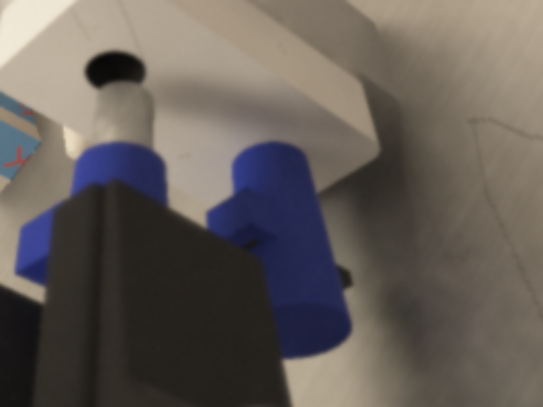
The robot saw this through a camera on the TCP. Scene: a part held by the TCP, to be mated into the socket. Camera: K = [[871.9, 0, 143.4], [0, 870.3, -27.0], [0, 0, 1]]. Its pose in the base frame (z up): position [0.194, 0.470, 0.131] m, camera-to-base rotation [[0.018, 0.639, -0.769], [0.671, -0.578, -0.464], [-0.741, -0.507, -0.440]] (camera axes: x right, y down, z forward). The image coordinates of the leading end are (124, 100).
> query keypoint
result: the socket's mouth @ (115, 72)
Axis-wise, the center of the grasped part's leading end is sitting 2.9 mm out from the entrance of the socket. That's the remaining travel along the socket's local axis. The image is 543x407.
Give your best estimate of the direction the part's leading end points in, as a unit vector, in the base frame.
[-1.00, 0.07, 0.00]
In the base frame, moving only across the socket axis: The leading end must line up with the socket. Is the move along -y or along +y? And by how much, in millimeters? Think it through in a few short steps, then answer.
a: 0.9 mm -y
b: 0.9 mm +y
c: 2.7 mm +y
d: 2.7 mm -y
Move right ≈ -1.2 mm, along [0.00, 0.66, -0.75]
Move to the far side ≈ -2.2 mm, along [0.00, -0.75, -0.66]
y: -1.2 × 0.66 + -2.2 × -0.75 = 0.9 mm
Final answer: b
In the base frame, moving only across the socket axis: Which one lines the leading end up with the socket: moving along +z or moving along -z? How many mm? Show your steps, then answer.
Move right ≈ -1.2 mm, along [0.00, 0.66, -0.75]
Move to the far side ≈ -2.2 mm, along [0.00, -0.75, -0.66]
z: -1.2 × -0.75 + -2.2 × -0.66 = 2.4 mm
Final answer: 2.4 mm +z
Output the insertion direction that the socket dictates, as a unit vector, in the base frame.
[-1.00, 0.00, 0.00]
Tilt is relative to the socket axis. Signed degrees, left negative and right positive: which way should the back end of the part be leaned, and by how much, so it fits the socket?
+2°
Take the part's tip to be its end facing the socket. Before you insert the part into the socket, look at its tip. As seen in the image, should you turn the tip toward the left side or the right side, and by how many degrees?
The left side, 2 degrees
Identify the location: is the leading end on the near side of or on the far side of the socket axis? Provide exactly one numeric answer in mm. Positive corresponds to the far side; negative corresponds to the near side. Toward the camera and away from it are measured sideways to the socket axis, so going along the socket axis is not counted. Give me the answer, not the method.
+2.2
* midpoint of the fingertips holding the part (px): (96, 282)
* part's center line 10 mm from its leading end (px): (121, 164)
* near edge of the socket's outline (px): (115, 50)
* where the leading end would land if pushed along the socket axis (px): (124, 84)
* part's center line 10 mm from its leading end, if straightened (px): (124, 161)
